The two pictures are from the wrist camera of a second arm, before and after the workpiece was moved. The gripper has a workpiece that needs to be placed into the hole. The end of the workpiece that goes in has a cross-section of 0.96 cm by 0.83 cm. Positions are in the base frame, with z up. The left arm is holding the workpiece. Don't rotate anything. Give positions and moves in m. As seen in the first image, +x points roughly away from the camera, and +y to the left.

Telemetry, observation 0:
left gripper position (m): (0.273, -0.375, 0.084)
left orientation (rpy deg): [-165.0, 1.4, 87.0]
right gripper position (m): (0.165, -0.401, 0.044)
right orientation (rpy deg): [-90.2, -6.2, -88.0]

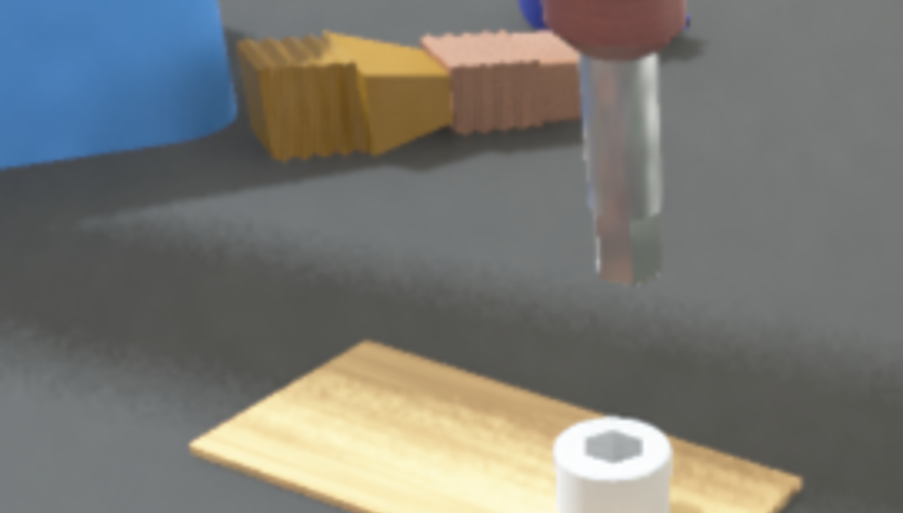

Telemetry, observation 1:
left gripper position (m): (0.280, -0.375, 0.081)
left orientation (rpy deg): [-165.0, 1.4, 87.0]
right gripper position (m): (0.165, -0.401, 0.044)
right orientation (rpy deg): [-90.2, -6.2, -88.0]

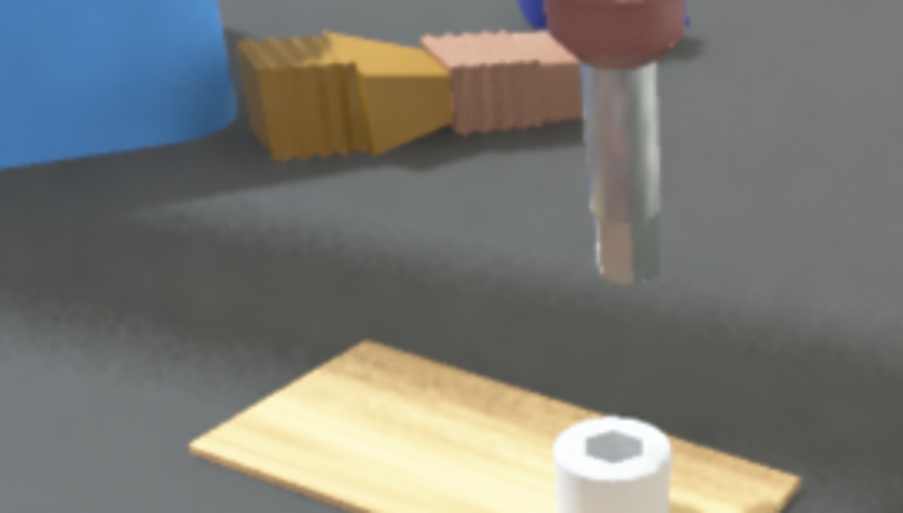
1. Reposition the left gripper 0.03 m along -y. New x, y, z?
(0.280, -0.405, 0.081)
